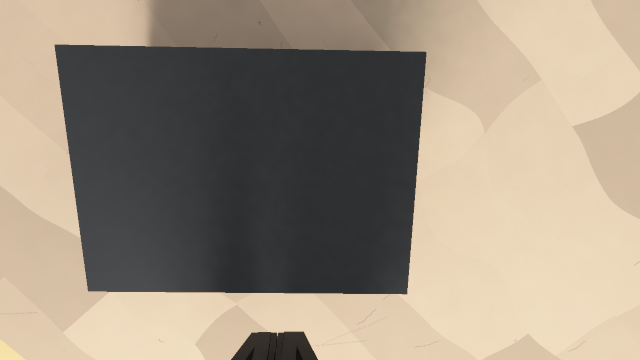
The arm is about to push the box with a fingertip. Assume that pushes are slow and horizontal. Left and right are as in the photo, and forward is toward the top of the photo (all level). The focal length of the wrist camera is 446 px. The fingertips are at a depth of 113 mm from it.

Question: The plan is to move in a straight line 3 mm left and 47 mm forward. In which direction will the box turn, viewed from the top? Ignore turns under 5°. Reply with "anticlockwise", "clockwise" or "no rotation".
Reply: no rotation

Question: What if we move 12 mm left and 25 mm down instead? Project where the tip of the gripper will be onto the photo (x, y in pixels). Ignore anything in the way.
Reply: (245, 300)
